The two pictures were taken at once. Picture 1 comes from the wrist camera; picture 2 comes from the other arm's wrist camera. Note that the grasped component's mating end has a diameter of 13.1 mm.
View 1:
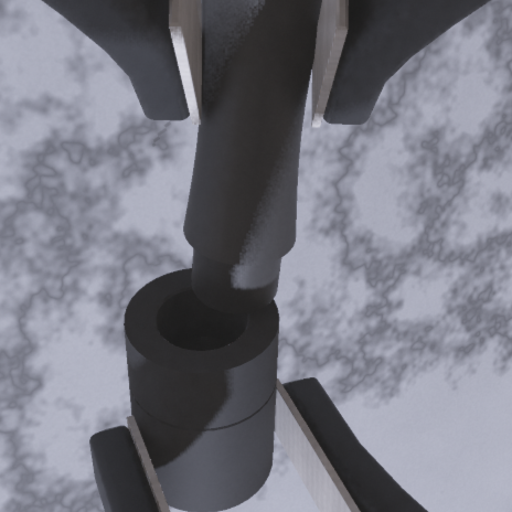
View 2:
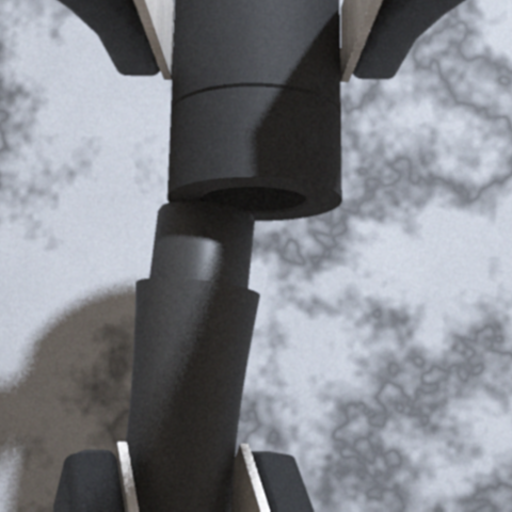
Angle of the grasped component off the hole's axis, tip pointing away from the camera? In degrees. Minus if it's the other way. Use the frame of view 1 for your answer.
-2

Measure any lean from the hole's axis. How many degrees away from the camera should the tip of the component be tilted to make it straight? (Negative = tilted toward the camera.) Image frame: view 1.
2°

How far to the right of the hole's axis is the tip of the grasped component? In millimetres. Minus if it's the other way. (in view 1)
5

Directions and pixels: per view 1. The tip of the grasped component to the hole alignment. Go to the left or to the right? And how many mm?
left, 5 mm

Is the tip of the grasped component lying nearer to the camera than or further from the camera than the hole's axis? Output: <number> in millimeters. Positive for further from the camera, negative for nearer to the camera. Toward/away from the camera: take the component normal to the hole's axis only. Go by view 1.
6

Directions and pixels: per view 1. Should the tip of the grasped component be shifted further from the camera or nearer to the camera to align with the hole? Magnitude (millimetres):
nearer, 6 mm

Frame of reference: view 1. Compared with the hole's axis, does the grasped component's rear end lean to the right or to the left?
right

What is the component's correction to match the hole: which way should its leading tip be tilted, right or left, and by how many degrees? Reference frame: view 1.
Right, 4 degrees
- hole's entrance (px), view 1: x=201, y=316
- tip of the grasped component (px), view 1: x=234, y=287
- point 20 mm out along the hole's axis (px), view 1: x=199, y=206
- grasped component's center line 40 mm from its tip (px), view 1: x=259, y=42
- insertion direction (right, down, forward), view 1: [-0.02, 0.80, 0.60]
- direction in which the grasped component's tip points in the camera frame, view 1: [-0.09, 0.82, 0.57]
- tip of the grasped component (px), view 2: x=206, y=212
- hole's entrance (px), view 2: x=254, y=201
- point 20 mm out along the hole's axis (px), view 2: x=252, y=356
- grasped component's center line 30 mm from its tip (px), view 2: x=181, y=443
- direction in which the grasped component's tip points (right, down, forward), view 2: [0.09, -0.96, 0.25]
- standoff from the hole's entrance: 1 mm
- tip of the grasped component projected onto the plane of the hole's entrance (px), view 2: x=206, y=208
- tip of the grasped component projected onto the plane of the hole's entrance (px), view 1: x=234, y=290
